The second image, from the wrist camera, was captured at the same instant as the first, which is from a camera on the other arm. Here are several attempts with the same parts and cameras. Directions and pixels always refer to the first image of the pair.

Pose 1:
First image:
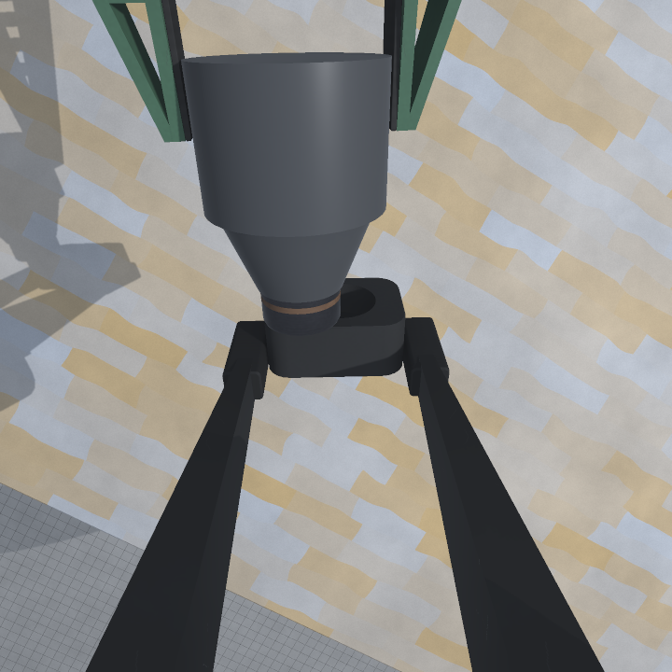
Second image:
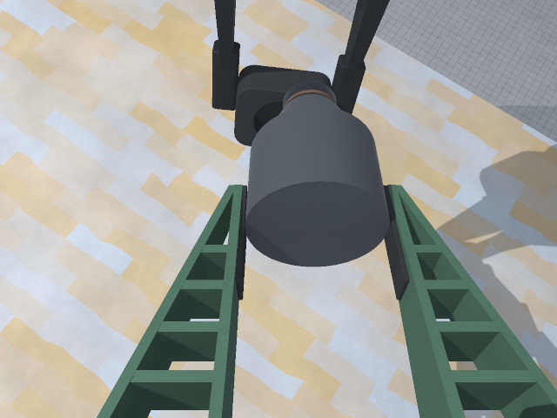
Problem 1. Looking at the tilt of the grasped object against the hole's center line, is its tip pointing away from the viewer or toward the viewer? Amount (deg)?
2° toward
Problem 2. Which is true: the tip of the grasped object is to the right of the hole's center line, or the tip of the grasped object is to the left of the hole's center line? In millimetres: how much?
10 mm left
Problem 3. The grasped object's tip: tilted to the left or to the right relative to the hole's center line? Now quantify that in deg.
0°
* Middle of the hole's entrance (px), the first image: (340, 300)

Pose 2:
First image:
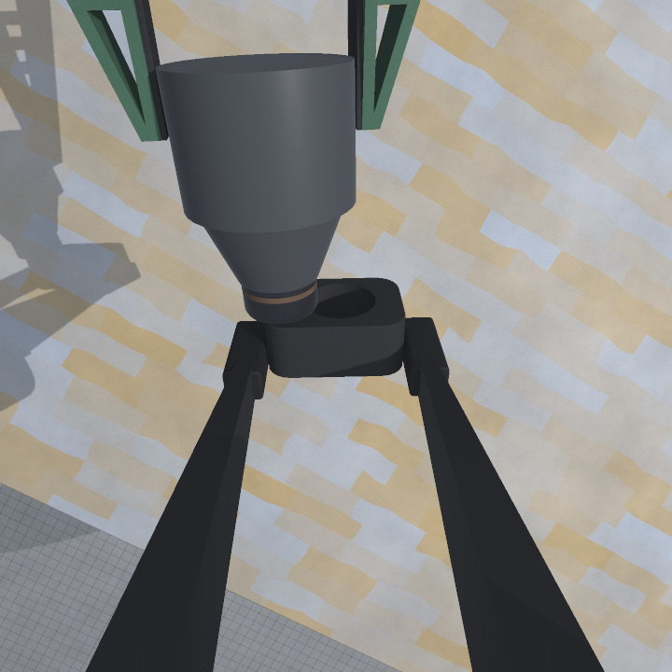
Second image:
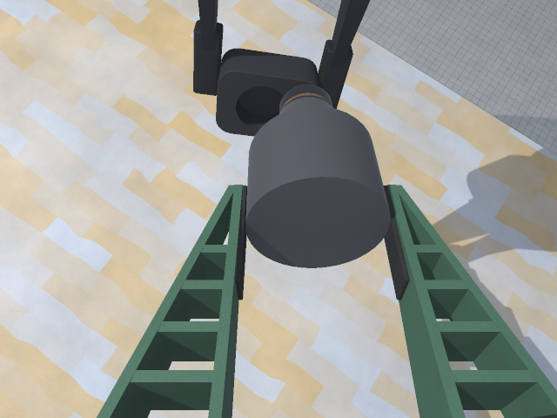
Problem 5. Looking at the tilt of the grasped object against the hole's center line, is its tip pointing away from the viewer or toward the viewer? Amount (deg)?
0°
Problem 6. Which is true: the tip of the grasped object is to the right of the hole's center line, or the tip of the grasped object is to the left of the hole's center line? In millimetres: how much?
16 mm left
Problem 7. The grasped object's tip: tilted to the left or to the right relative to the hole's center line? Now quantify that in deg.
1° right
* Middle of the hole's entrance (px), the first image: (340, 300)

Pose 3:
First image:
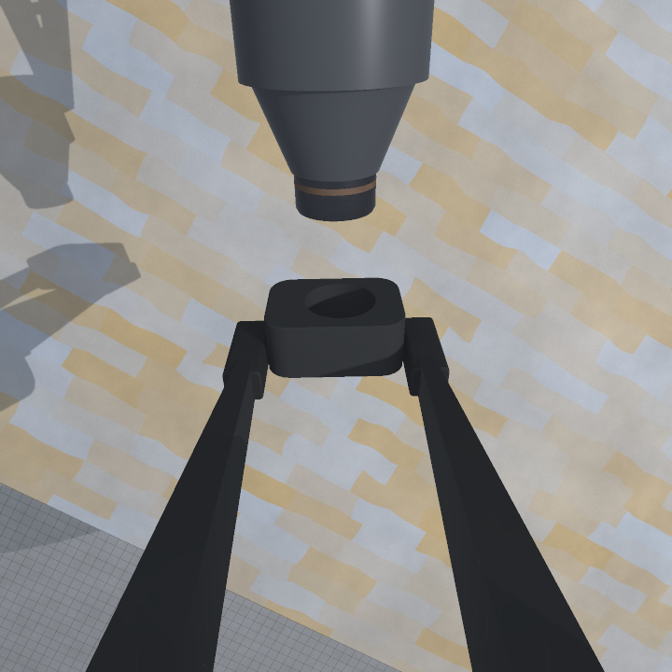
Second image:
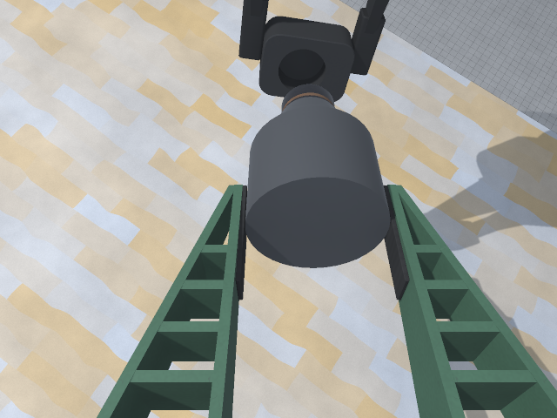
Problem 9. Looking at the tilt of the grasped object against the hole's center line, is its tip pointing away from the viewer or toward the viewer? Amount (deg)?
0°
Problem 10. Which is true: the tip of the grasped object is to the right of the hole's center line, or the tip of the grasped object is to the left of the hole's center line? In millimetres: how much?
1 mm left
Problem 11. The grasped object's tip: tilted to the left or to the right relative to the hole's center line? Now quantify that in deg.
0°
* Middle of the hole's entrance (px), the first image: (340, 300)

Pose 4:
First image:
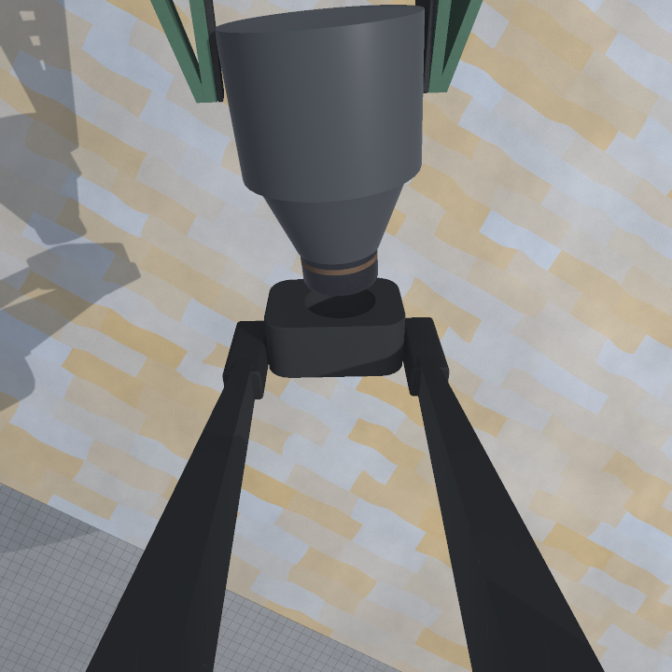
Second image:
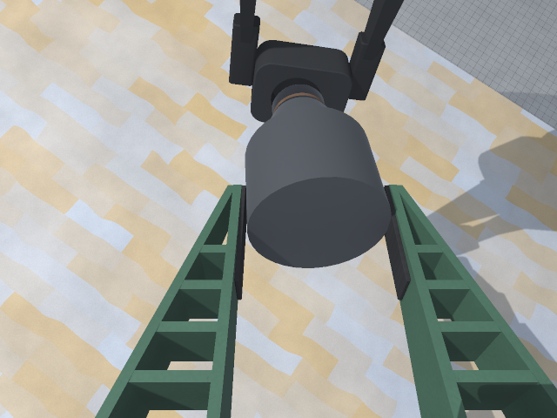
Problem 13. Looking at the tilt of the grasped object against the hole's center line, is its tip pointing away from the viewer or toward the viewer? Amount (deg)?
4° away
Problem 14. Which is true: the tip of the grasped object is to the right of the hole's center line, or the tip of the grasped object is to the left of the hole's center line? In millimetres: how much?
0 mm
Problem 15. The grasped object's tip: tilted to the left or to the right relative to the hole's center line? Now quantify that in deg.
4° right
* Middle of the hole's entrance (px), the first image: (340, 300)
